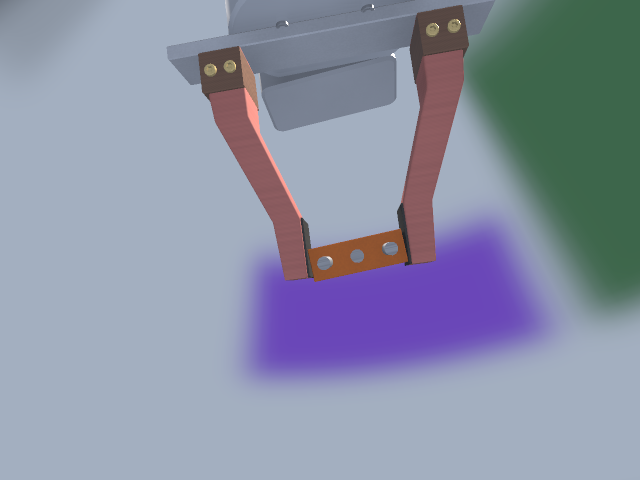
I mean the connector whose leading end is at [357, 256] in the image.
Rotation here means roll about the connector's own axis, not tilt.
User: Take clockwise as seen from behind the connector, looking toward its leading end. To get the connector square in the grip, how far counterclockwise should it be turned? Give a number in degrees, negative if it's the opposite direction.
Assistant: 5

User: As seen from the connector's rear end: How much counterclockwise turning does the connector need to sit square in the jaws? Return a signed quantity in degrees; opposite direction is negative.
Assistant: 5

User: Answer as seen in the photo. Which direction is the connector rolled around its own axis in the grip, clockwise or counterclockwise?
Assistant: counterclockwise
